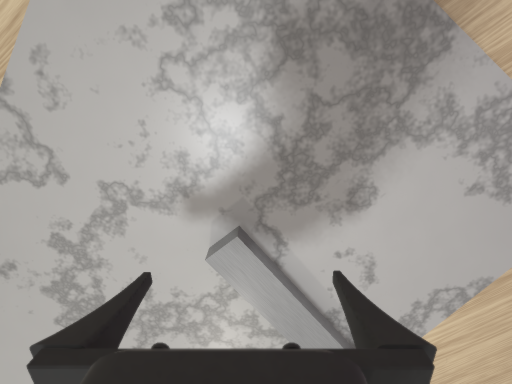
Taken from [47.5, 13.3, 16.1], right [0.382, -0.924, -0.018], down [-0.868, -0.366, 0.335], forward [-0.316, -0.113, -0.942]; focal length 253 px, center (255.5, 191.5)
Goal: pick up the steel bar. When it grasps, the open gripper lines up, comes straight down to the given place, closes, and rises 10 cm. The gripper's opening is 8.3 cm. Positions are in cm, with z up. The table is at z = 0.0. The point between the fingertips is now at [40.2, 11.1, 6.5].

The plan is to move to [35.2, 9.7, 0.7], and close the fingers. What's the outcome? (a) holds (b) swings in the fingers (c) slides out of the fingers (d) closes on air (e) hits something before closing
b
